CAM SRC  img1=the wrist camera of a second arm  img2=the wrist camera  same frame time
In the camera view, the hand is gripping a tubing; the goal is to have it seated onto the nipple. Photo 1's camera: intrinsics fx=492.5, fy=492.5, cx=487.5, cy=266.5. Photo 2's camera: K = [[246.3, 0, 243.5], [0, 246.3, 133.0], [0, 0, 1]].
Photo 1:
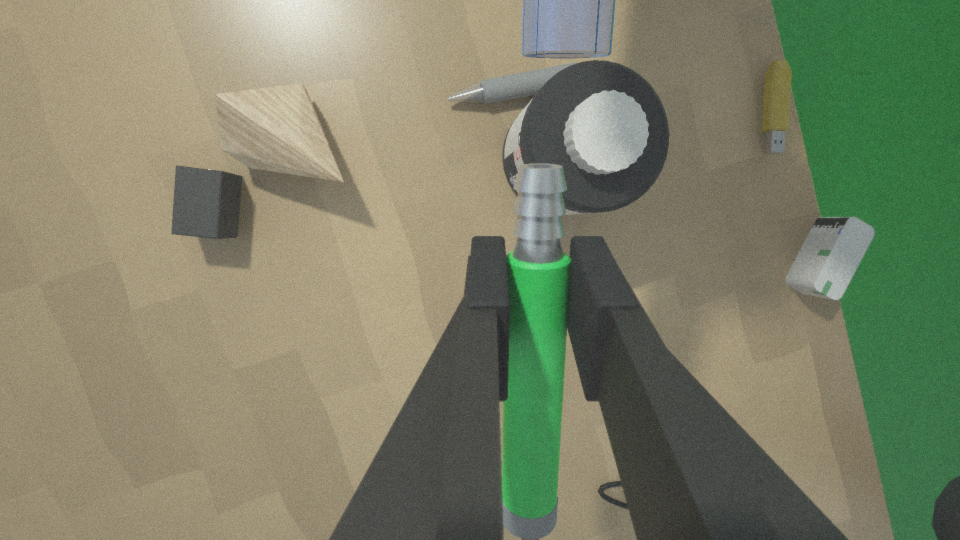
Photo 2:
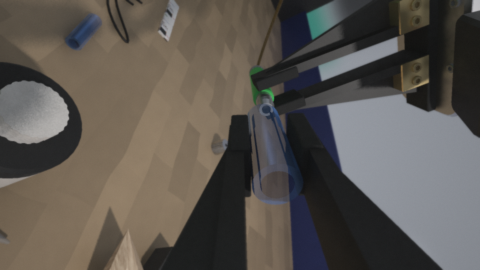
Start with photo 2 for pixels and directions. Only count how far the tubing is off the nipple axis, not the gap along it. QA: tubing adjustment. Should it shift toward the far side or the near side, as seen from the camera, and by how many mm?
Far side, 3.5 mm
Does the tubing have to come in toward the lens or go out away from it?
out
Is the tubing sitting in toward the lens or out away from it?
in
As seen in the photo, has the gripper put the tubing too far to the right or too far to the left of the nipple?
It has put it too far to the left.
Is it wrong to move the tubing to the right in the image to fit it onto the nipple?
No
